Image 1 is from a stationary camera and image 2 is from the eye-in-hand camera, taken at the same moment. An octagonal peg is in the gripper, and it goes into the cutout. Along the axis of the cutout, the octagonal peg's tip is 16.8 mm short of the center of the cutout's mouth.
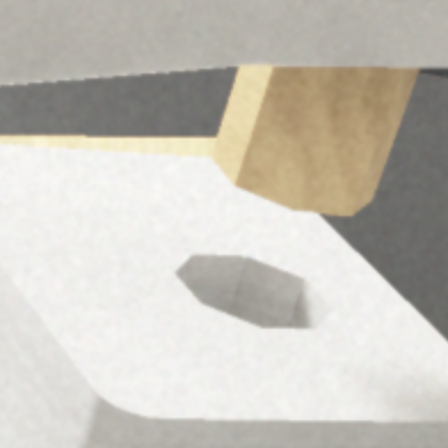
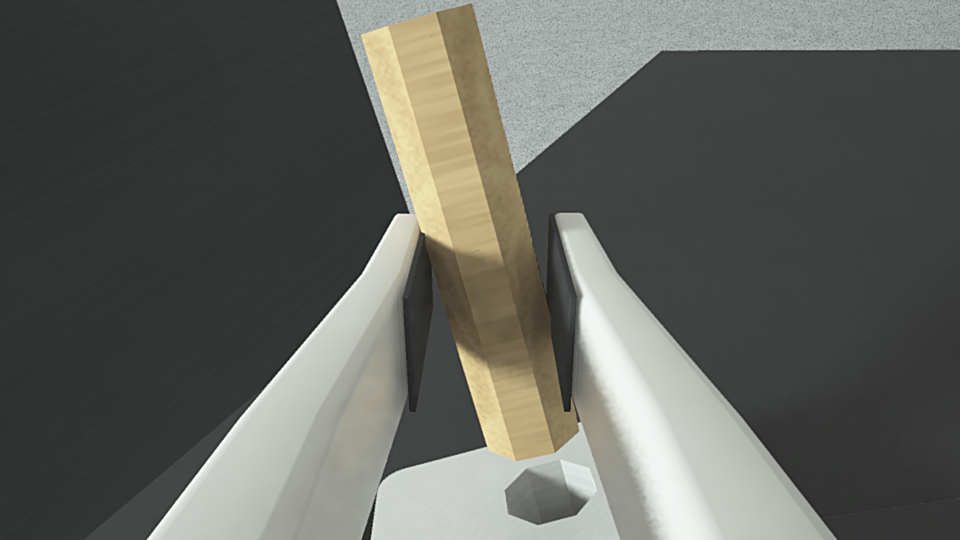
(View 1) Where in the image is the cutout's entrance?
(253, 290)
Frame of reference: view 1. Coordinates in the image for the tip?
(291, 179)
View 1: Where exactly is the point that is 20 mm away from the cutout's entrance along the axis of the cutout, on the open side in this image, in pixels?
(298, 157)
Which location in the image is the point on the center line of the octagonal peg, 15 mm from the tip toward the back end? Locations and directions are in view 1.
(327, 73)
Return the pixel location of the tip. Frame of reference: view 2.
(532, 430)
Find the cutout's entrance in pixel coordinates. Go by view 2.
(549, 490)
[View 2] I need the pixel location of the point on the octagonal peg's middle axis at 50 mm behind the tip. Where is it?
(475, 223)
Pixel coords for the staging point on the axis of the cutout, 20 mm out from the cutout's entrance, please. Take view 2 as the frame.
(529, 418)
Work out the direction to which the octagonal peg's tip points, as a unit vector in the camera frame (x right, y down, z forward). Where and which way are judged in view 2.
[0.26, 0.91, 0.32]
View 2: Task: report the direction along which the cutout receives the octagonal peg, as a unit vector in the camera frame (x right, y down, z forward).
[0.26, 0.91, 0.32]
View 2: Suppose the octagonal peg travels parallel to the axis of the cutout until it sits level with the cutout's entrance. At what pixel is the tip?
(549, 490)
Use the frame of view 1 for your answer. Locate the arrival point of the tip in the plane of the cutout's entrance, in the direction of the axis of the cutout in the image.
(253, 290)
